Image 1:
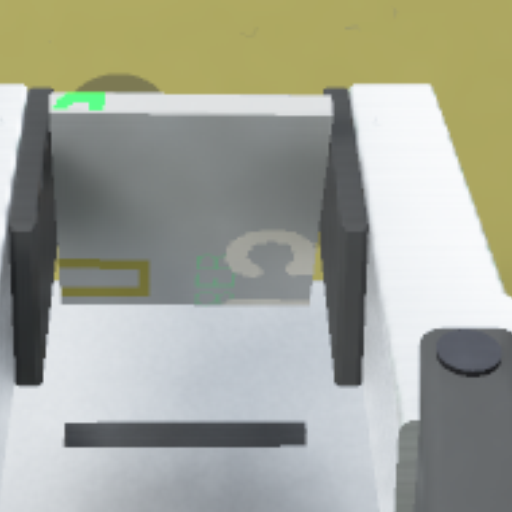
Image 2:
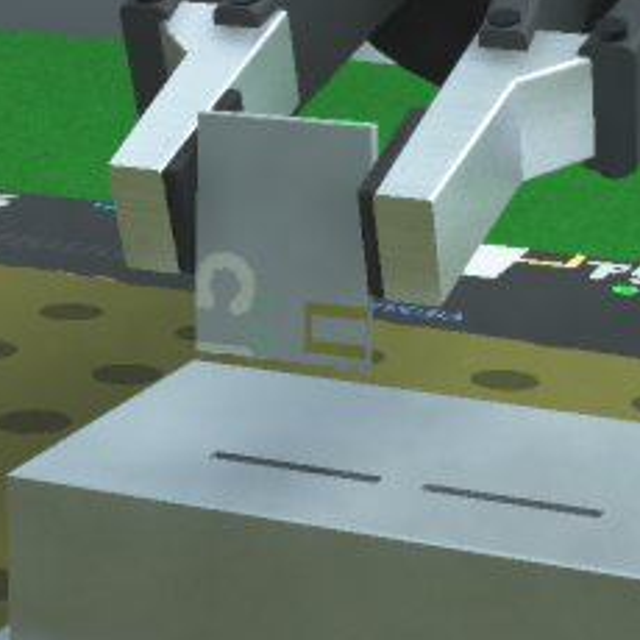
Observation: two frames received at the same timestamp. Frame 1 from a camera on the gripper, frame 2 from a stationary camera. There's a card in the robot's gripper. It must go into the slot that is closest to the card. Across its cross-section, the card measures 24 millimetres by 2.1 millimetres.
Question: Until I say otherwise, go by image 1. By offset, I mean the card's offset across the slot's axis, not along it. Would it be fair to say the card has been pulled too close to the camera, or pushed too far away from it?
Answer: pushed

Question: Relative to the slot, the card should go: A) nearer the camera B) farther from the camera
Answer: A

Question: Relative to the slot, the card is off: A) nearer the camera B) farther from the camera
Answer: B

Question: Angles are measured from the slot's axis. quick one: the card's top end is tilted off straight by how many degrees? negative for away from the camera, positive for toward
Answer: +2°
